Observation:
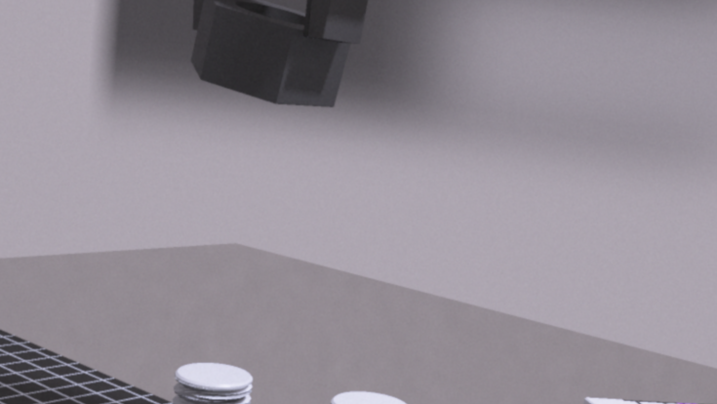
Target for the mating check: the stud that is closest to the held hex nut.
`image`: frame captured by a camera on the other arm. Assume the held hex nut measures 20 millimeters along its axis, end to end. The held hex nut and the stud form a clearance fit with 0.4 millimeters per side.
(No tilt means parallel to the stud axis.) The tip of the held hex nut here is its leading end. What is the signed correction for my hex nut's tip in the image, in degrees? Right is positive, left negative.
8°

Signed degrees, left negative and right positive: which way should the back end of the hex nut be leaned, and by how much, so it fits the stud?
-8°

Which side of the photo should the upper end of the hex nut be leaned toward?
The left.

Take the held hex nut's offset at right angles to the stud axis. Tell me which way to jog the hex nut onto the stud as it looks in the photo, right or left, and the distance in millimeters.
Left, 5.6 millimeters

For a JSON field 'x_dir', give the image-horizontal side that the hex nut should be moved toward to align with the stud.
left

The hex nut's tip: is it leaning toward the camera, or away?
away

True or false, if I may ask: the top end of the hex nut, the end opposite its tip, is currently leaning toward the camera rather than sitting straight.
True

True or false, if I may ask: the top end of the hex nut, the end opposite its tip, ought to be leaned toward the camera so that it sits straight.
False
